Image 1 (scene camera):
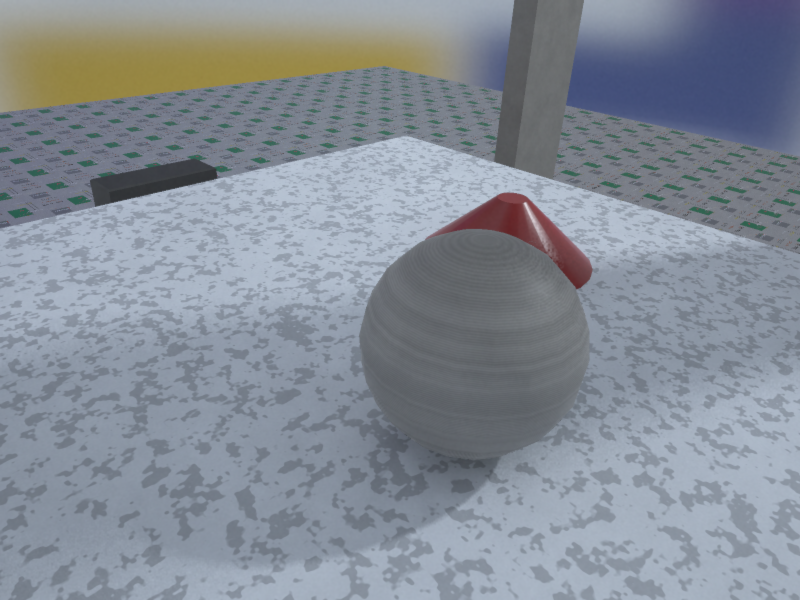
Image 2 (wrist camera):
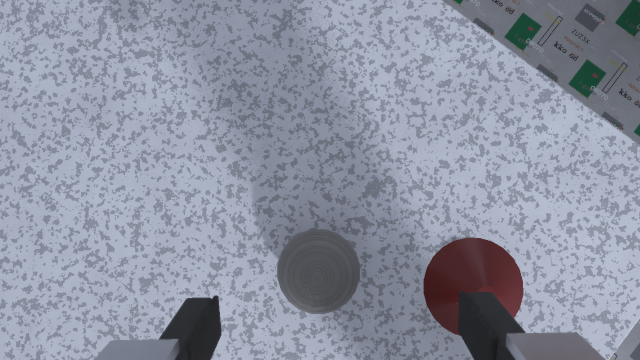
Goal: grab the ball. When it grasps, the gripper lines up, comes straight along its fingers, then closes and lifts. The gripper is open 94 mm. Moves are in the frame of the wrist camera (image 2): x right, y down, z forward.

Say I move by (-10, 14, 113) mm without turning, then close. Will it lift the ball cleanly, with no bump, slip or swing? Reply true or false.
true

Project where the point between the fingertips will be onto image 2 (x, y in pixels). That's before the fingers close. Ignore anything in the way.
(315, 278)

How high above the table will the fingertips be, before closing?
30 mm
